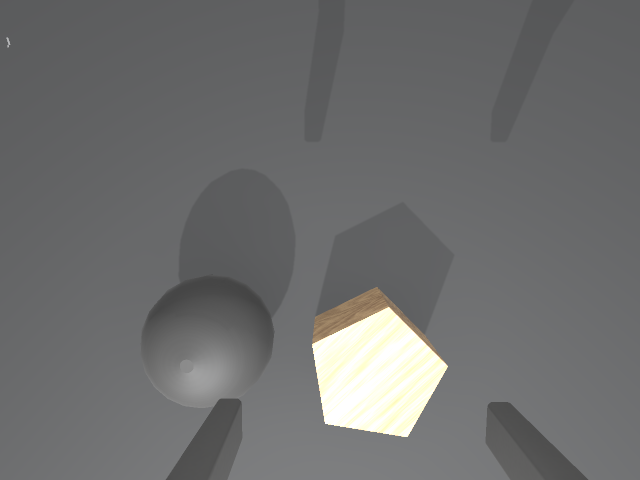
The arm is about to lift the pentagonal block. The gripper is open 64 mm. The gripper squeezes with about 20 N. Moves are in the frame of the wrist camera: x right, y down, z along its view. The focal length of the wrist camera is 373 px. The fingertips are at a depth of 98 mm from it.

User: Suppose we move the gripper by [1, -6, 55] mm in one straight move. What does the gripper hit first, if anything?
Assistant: The ball

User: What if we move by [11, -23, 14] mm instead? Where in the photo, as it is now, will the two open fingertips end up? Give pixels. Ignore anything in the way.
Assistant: [288, 321] and [502, 323]

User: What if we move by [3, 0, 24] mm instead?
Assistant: [265, 385] and [461, 387]
